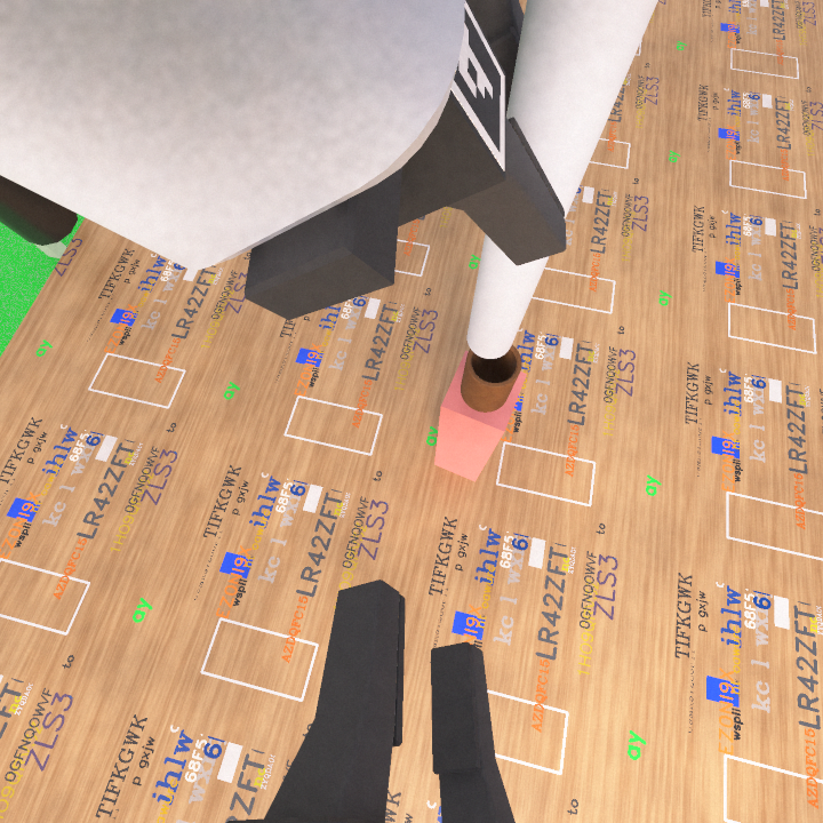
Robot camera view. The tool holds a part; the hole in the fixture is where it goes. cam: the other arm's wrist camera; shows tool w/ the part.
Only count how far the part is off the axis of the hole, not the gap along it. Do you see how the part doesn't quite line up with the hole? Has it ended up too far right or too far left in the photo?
It's ended up too far left.
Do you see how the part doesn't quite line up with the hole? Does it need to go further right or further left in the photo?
It needs to go further right.
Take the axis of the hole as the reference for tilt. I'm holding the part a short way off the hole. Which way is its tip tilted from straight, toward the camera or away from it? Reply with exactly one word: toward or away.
away
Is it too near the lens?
No
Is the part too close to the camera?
No.
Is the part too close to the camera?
No.
